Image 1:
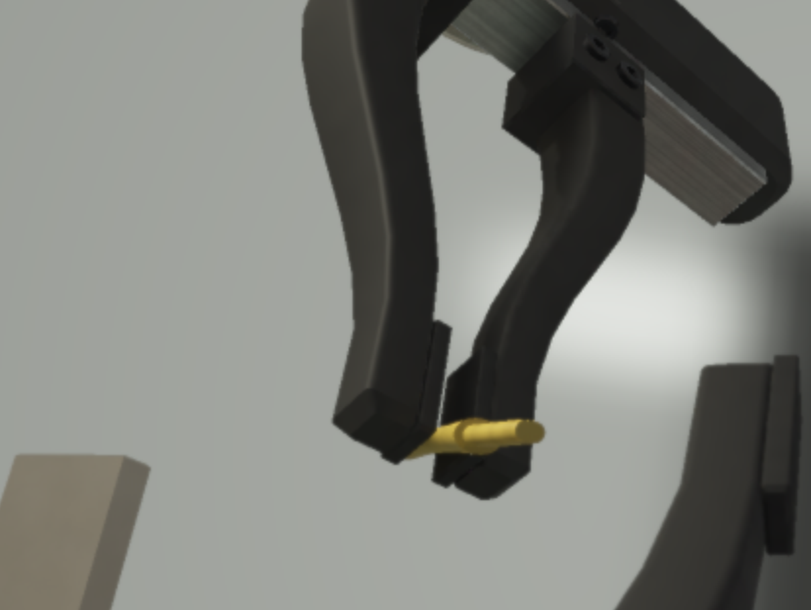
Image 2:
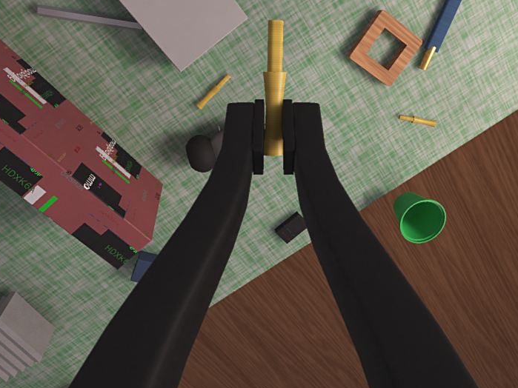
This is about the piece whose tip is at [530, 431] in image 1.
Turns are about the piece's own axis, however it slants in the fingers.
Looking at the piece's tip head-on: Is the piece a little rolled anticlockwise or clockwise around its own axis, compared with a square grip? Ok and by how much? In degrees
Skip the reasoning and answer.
anticlockwise, 18 deg
